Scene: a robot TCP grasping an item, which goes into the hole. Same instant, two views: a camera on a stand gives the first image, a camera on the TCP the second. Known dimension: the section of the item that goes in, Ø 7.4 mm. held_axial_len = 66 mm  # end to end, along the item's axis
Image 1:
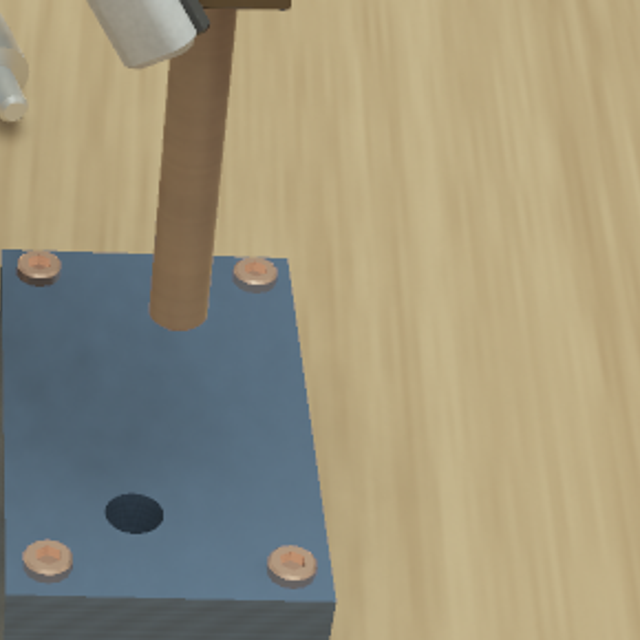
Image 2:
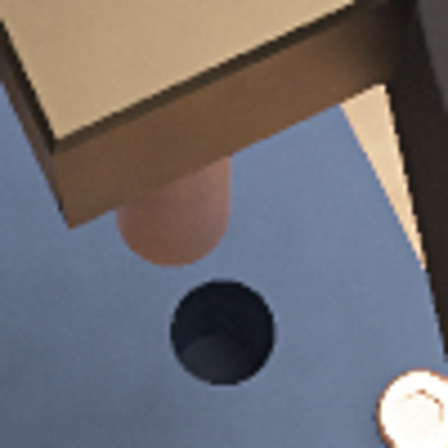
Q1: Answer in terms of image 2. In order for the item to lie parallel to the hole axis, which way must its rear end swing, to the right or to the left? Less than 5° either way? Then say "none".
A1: none
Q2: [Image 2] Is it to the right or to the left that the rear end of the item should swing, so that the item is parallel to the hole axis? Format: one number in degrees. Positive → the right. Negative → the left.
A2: 0.6
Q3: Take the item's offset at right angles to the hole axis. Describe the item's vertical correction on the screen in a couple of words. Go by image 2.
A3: Move it down
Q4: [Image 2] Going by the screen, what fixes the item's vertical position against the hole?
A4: Bring it lower
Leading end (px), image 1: (177, 318)
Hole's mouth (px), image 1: (134, 513)
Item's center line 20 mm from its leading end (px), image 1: (189, 187)
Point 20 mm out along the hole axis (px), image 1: (146, 400)
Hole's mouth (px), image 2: (222, 332)
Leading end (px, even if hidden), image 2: (172, 212)
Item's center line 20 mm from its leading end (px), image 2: (168, 140)
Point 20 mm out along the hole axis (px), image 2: (227, 277)
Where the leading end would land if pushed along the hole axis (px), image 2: (173, 308)
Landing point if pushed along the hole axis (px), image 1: (157, 501)
